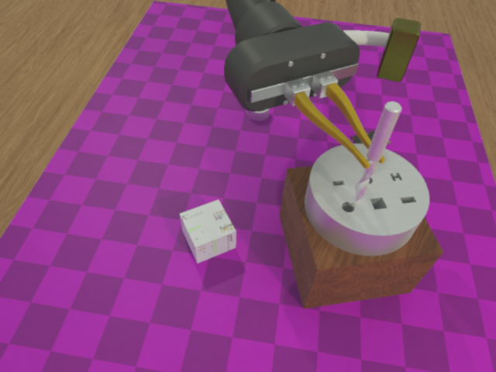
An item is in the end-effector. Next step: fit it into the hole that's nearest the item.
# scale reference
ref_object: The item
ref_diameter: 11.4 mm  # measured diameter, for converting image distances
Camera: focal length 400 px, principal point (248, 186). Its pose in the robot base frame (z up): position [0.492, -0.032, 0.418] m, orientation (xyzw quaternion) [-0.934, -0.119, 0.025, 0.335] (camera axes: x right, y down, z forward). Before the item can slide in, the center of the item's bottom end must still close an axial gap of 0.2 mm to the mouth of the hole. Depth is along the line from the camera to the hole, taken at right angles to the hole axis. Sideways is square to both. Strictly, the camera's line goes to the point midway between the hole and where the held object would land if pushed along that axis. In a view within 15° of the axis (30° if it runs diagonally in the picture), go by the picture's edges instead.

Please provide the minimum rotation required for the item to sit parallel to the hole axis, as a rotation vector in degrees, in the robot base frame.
[-1, 0, 0]
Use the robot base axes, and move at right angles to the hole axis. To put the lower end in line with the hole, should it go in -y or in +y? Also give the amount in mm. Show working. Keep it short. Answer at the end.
Move right ≈ -4.2 mm, along [0.98, -0.21, 0.00]
Move away from the camera ≈ -5.5 mm, along [0.21, 0.98, 0.00]
y: -4.2 × -0.21 + -5.5 × 0.98 = -4.5 mm
Final answer: 4.5 mm -y
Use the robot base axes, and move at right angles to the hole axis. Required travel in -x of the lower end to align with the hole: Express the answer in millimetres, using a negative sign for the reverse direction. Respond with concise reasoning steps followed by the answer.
Move right ≈ -4.2 mm, along [0.98, -0.21, 0.00]
Move away from the camera ≈ -5.5 mm, along [0.21, 0.98, 0.00]
x: -4.2 × 0.98 + -5.5 × 0.21 = -5.3 mm
Final answer: 5.3
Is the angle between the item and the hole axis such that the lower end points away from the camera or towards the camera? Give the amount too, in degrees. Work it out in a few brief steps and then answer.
Lower end at (354, 204)
50 mm back along its center line: (368, 168)
If it were straight, that would be at (368, 168)
The difference has a component of 0.4 px towards the camera
At about 0.87 px/mm, that's 0.4 / 0.87 = 0.5 mm
Its back end leans asin(0.5 / 50) = 1° that way, so its lower end points away from the camera
Final answer: 1° away
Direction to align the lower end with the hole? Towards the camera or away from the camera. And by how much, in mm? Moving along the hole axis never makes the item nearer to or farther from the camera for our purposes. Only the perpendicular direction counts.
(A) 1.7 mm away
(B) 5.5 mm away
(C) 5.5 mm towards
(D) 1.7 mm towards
C
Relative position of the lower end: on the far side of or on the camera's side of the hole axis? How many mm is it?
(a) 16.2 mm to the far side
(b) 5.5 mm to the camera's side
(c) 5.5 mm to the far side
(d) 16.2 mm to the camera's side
c
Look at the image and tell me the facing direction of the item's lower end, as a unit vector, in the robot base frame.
[0.00, 0.01, -1.00]
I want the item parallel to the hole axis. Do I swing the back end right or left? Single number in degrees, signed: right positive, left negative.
0
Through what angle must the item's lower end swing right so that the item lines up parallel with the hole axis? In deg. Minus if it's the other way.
0
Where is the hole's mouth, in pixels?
(348, 207)
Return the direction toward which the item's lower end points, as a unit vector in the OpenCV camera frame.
[-0.03, 0.63, 0.78]
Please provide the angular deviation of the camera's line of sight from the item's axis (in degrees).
39
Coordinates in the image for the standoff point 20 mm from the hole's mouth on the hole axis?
(353, 193)
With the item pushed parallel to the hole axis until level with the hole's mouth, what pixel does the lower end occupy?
(354, 204)
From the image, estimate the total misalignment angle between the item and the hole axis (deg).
1
